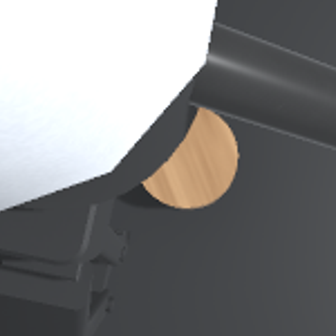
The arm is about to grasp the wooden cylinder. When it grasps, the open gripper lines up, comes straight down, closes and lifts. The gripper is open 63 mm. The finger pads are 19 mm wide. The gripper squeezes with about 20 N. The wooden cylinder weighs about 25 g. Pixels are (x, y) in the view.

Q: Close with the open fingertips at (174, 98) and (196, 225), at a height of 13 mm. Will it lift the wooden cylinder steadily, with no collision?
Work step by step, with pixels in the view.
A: Way in: clear.
The fingers overlap it by 9 mm from their tips.
Width at the pads: 49 mm
Once gripped, the pads press on it head-on.
Weight: about 25 g
Center of mass: (187, 158), 1 mm horizontally from the middle of where it's gripped
The pads can hold that.
Answer: Yes
